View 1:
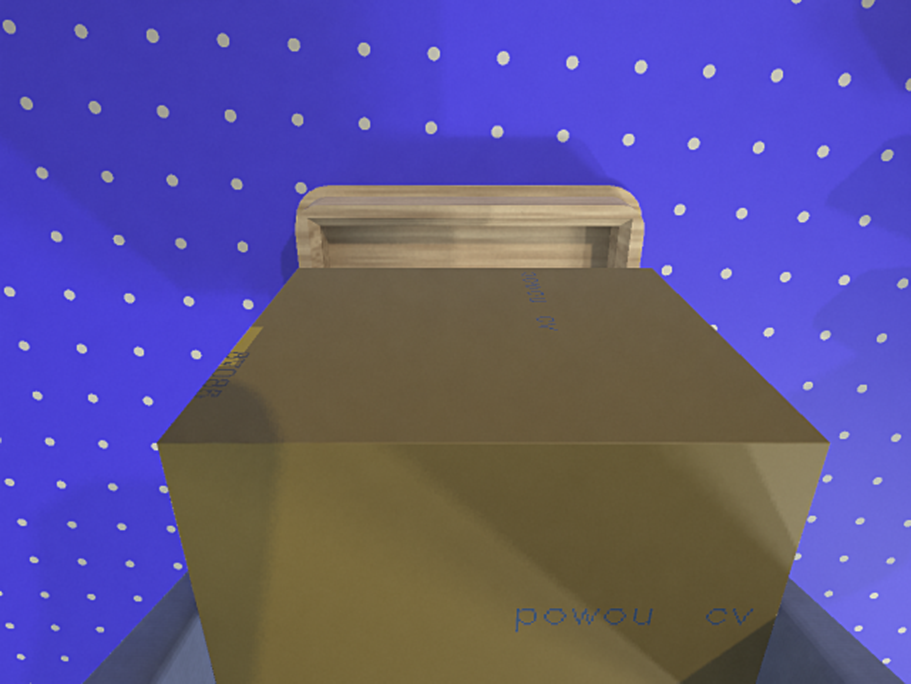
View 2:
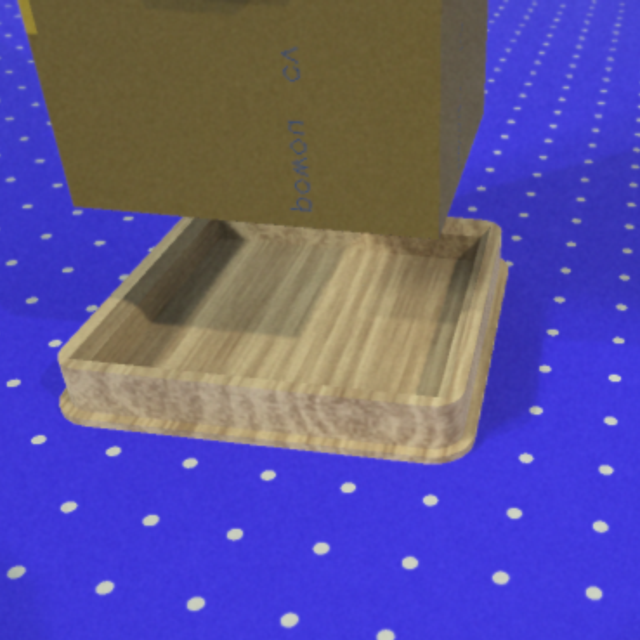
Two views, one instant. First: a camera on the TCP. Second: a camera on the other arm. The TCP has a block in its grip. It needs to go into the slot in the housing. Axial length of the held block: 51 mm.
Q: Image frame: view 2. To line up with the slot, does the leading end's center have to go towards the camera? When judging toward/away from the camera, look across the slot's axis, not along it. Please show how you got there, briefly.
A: View 2: leading end at (306, 153), slot at (308, 283)
View 1: leading end at (472, 419), slot at (468, 364)
Let g be the gap along the axis, d the offset away from view 2's camera, and s the offset to the right in view 2
s ≈ 1.8 mm
In view 2 it looks 22.7 mm out along the axis: 0.87 g + 0.49 d = 22.7
In view 1 it looks 0.4 mm across the axis (right is positive): -0.96 d - 0.27 s = 0.4
Solving: g = 26.6 mm, d = -0.9 mm
Final answer: No
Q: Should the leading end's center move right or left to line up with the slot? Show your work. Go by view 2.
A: Leading end at (306, 153), slot at (308, 283)
Gap along the axis ≈ 26.5 mm
Pushed straight in, it lands at (317, 284)
Its miss has a component of 9.0 px right
Scale that way ≈ 5.13 px/mm
Offset = 9.0 / 5.13 = 1.8 mm
Final answer: Left
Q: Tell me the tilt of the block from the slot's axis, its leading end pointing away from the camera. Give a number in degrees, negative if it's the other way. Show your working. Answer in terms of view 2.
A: If it were straight, the block would be seen about 69° from end-on
It's seen about 69° from end-on
Its rear end leans 69 - 69 = 0°
Final answer: 0
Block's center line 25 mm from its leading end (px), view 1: (477, 510)
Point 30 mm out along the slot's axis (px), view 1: (471, 438)
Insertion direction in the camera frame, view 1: [0.00, -0.42, 0.91]
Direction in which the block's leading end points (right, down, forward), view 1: [0.00, -0.42, 0.91]
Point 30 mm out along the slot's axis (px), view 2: (294, 133)
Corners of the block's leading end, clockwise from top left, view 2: (73, 207), (210, 91), (483, 113), (438, 240)
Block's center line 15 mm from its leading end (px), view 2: (298, 66)
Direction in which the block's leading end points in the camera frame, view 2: [-0.04, 0.79, 0.62]
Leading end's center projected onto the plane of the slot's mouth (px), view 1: (469, 357)
